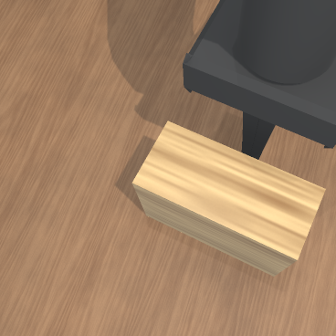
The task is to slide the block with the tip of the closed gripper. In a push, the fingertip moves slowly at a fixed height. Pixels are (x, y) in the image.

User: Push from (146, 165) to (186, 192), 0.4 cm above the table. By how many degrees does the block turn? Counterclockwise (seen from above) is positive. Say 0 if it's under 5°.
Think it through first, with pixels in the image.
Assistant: In the image, it goes mostly right.
The center of mass is at (224, 204). Projected to the push's height, it's at (221, 216).
The push's line passes through the center of mass.
Pushing right, through the center of mass, slides it with almost no turn.
Answer: 0
